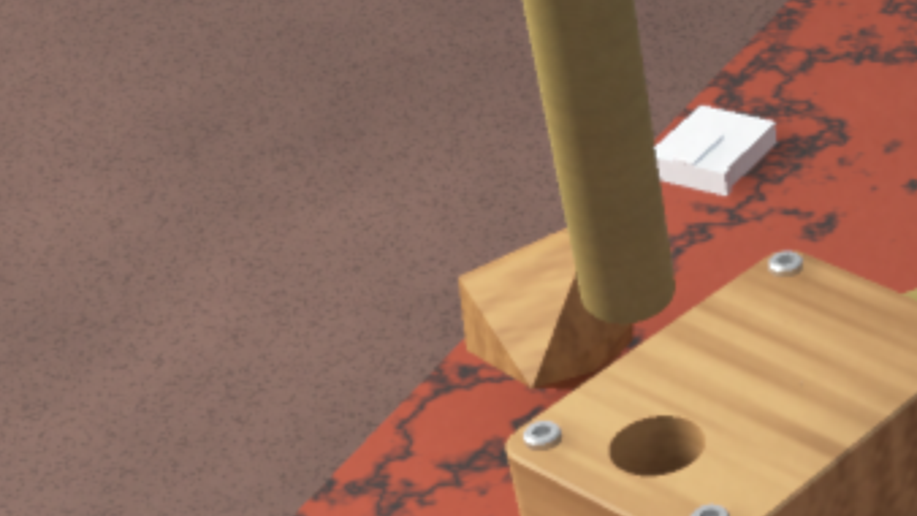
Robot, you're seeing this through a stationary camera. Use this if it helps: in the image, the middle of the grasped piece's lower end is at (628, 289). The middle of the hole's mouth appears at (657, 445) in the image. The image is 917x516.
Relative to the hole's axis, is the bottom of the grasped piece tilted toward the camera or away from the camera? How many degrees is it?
Away, 13°

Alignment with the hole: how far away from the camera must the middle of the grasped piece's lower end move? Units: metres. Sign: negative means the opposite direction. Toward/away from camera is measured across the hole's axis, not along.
-0.0002

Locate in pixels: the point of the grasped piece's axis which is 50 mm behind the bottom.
(580, 12)

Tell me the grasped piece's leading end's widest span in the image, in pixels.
95 px

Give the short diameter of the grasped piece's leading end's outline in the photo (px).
68 px

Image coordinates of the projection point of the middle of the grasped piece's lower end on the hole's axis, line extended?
(631, 289)

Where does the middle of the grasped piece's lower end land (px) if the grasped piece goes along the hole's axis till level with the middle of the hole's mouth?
(654, 445)

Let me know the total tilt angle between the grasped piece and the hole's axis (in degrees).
13°
